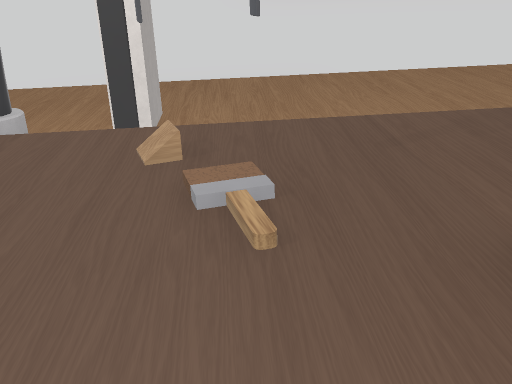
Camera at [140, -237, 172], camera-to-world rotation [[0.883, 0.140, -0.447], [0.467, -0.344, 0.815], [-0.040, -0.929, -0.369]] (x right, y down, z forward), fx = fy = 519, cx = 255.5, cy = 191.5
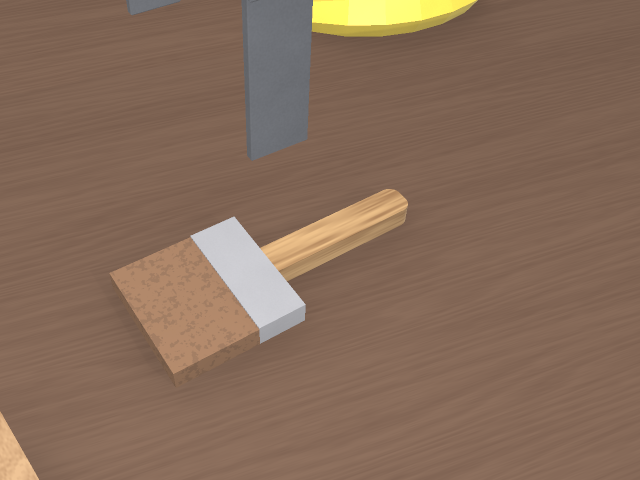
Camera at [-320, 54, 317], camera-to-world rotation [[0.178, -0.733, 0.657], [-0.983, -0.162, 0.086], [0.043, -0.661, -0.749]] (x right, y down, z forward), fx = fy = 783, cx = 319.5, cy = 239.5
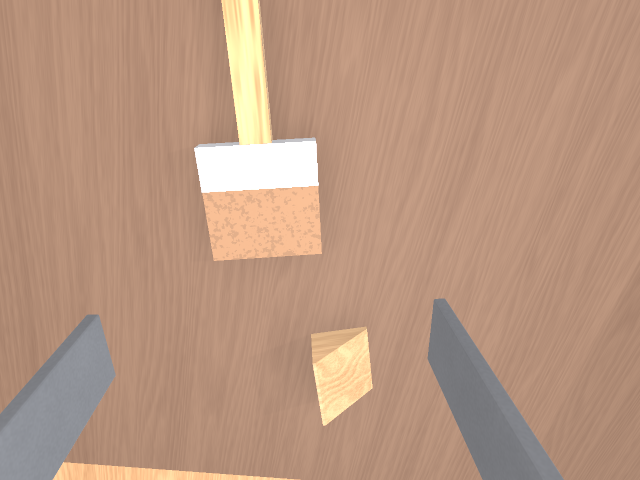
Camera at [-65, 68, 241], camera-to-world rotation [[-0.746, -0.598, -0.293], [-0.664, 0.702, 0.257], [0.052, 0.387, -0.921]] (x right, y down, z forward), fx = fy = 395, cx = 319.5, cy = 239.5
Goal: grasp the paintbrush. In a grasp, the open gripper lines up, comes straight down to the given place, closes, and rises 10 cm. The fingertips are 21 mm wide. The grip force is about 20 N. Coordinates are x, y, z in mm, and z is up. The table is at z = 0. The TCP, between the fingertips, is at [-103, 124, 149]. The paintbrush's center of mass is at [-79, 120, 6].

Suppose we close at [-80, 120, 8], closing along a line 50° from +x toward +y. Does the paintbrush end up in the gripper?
Yes
